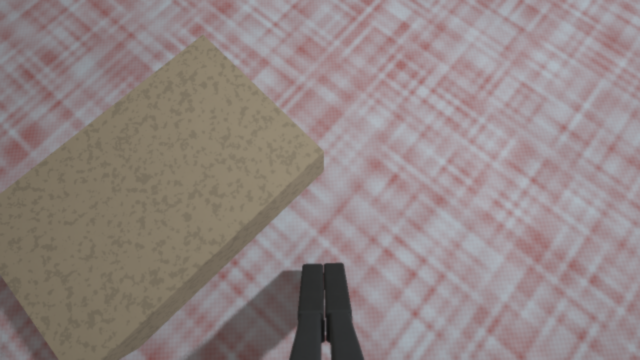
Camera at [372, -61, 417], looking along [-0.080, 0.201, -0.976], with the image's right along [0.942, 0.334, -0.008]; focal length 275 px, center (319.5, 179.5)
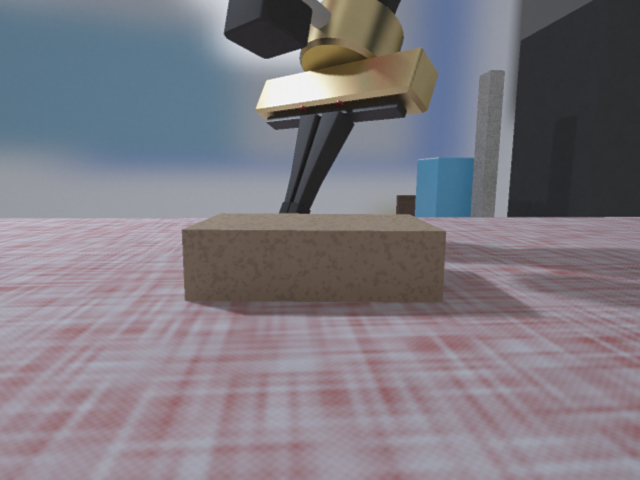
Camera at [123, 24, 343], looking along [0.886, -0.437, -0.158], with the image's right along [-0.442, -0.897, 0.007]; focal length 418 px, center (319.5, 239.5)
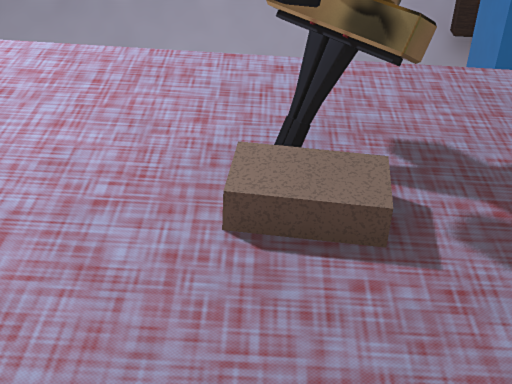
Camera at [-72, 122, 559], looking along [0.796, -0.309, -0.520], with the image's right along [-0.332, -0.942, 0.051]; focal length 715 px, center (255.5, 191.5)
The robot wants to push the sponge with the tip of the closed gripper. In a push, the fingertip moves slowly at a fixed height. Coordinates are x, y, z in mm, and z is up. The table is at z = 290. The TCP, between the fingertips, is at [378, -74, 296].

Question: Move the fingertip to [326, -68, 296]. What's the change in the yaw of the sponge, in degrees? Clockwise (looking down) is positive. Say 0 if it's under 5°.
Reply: 0

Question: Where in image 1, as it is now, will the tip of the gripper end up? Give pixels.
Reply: [217, 219]

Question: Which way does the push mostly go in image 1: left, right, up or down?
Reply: left

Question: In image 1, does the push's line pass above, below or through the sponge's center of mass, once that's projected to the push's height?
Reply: Through it
